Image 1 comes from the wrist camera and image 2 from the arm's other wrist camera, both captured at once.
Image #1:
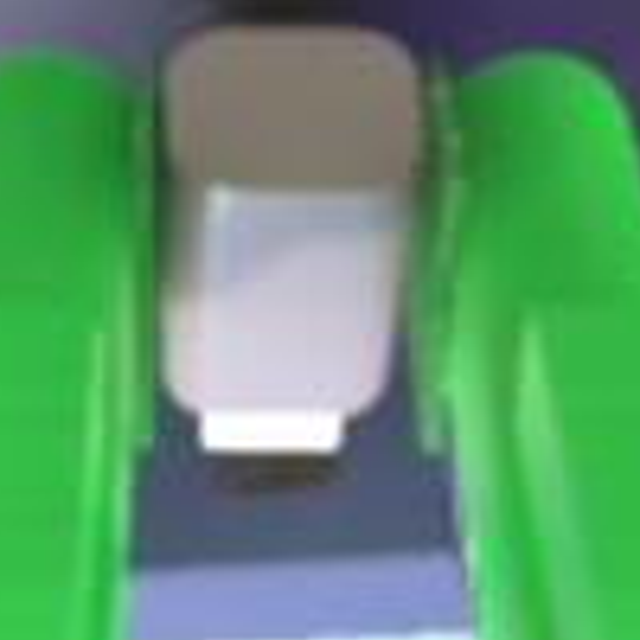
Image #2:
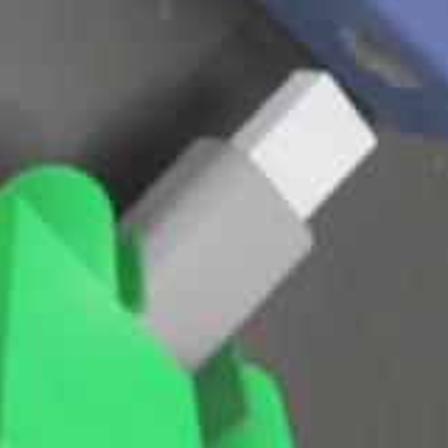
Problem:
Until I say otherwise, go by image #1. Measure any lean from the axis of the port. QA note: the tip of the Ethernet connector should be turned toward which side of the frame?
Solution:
Right
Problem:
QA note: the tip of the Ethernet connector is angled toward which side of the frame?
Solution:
Left
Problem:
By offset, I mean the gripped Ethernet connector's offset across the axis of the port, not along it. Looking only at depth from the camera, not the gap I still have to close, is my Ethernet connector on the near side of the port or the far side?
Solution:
It's on the far side.
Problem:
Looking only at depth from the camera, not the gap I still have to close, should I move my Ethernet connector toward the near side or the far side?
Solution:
Toward the near side.
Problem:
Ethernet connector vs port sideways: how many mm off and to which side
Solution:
0.9 mm, right
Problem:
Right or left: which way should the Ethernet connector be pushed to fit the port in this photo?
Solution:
It should be pushed to the left.
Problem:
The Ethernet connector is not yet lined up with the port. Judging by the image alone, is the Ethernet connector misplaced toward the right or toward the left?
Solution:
Toward the right
